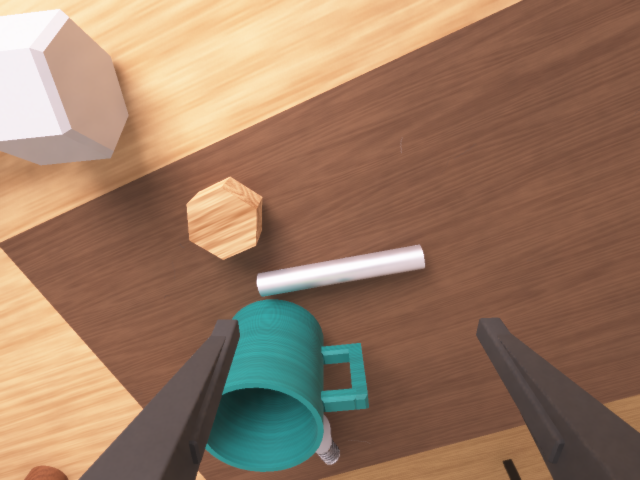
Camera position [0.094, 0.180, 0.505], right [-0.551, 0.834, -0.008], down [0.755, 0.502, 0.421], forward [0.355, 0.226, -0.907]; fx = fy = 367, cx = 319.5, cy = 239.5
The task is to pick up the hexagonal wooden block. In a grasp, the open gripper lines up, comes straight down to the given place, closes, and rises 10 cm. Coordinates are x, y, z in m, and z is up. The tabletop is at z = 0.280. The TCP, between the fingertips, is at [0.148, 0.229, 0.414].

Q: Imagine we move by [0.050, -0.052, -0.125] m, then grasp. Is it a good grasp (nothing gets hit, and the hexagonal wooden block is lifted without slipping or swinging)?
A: Yes

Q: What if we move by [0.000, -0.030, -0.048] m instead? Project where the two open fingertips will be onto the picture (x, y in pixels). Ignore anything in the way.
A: [199, 220] and [378, 219]

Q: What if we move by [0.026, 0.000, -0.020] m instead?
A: [218, 339] and [409, 338]

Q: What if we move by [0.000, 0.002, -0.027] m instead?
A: [259, 285] and [454, 284]

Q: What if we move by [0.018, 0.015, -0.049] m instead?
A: [271, 300] and [432, 299]
